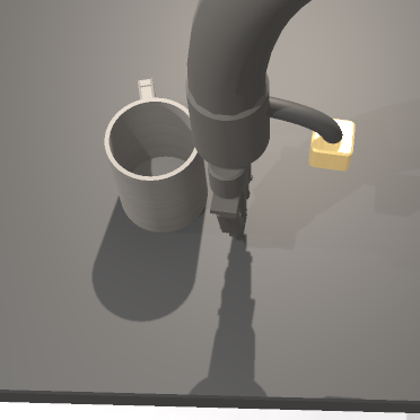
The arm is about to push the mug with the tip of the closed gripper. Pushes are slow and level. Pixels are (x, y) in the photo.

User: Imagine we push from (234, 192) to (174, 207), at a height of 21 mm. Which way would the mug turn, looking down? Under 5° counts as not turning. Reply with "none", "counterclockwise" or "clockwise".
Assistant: clockwise
